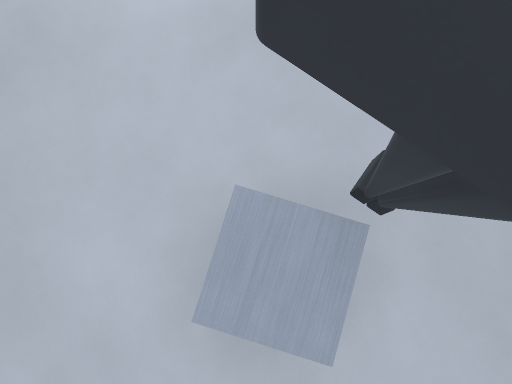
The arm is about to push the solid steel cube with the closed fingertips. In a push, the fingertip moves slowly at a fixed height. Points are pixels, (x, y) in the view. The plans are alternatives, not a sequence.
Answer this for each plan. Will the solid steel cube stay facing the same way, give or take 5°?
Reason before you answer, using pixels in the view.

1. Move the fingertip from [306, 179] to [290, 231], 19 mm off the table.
Center of mass: [278, 271]
The line of the push goes through the center of mass.
That leaves almost no lever to turn it.
Answer: Yes.

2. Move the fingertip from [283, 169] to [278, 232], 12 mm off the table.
Center of mass: [278, 271]
The line of the push goes through the center of mass.
That leaves almost no lever to turn it.
Answer: Yes.
